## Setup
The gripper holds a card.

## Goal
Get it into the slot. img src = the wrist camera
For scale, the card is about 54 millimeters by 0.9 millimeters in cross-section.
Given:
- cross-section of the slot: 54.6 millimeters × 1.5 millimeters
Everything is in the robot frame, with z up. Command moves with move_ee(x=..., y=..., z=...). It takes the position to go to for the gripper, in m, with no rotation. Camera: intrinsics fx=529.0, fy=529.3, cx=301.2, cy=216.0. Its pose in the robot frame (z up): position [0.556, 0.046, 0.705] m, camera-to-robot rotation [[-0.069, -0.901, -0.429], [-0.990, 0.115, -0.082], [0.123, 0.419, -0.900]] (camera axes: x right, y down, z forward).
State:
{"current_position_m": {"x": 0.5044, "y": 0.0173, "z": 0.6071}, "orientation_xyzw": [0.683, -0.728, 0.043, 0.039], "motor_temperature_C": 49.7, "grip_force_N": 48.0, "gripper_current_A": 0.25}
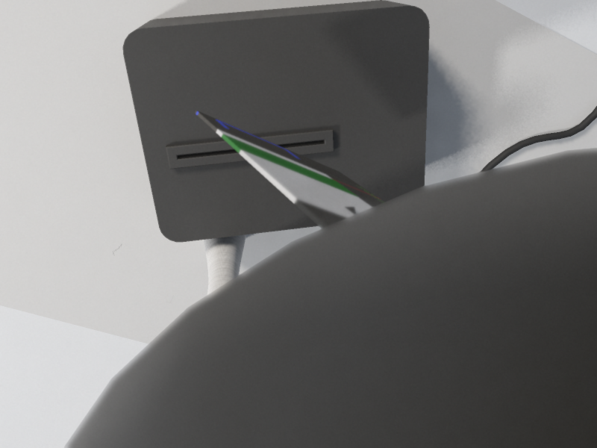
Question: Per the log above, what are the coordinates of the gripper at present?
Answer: {"x": 0.5044, "y": 0.0173, "z": 0.6071}
